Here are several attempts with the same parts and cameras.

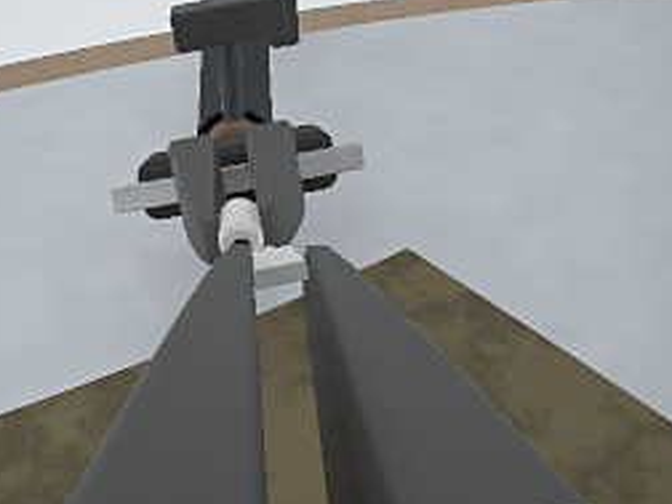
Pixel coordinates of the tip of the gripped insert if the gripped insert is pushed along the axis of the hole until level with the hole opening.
(268, 251)

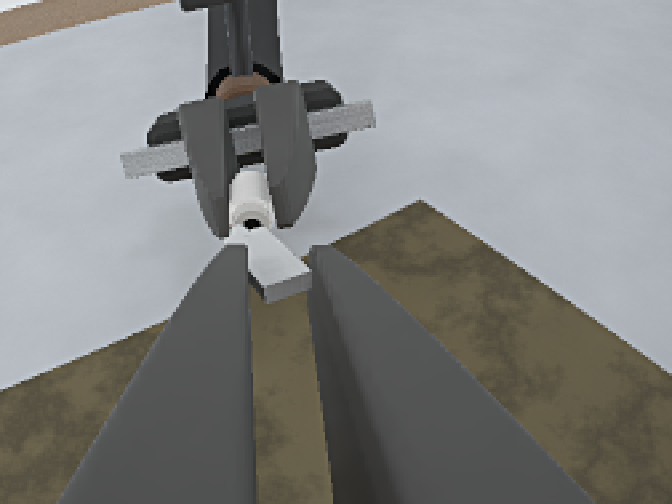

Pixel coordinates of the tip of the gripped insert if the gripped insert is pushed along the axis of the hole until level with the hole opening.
(237, 224)

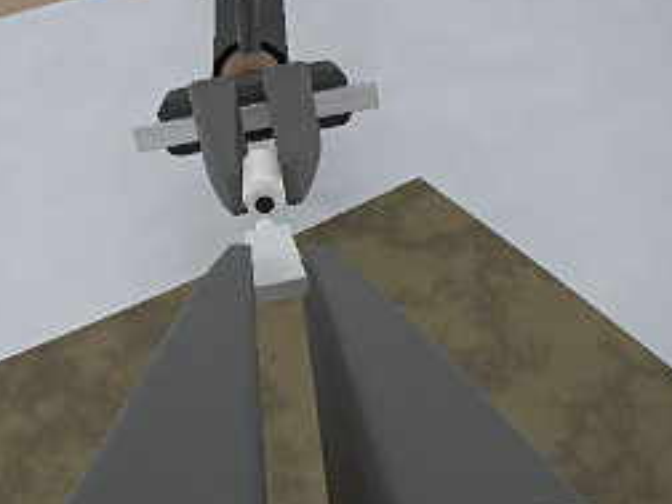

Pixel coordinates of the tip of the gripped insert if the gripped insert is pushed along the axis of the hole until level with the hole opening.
(262, 202)
